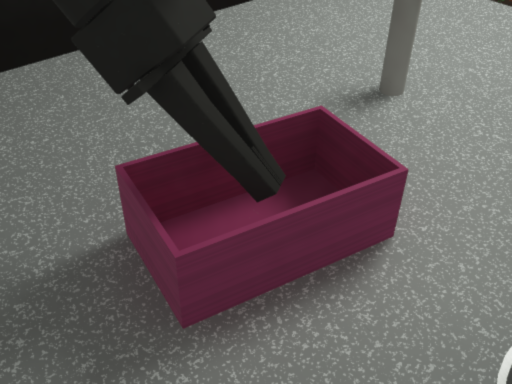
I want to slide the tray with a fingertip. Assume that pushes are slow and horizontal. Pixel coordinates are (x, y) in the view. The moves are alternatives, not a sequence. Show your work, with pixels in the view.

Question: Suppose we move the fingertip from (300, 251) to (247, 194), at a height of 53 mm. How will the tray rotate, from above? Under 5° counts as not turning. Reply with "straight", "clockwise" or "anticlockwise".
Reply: Center of mass: (260, 211)
Looking along the push, its line passes 18 mm left of the center of mass.
Pushing on the left turns it clockwise.
Answer: clockwise

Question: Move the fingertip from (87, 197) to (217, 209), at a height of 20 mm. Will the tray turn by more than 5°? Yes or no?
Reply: Center of mass: (260, 211)
Looking along the push, its line passes 1 mm left of the center of mass.
The fingertip meets that side 53° from head-on, so it slides along it, and the force ends up right of the center of mass.
That turns it counterclockwise.
Answer: Yes

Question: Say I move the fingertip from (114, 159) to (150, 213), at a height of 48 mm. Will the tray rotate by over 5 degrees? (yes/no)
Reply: Center of mass: (260, 211)
Looking along the push, its line passes 77 mm right of the center of mass.
Pushing on the right turns it counterclockwise.
Answer: yes

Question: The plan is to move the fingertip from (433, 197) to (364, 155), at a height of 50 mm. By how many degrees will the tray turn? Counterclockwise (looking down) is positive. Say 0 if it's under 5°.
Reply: Center of mass: (260, 211)
Looking along the push, its line passes 75 mm right of the center of mass.
Pushing on the right turns it counterclockwise.
Answer: 25

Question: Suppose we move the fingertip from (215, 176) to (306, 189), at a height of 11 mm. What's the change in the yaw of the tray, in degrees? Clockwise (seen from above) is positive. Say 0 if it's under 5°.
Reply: Center of mass: (260, 211)
Looking along the push, its line passes 46 mm left of the center of mass.
Pushing on the left turns it clockwise.
Answer: 24

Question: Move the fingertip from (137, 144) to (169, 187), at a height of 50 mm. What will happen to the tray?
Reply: Center of mass: (260, 211)
Looking along the push, its line passes 57 mm right of the center of mass.
Pushing on the right turns it counterclockwise.
Answer: It slides, and turns counterclockwise by about 15° (seen from above).
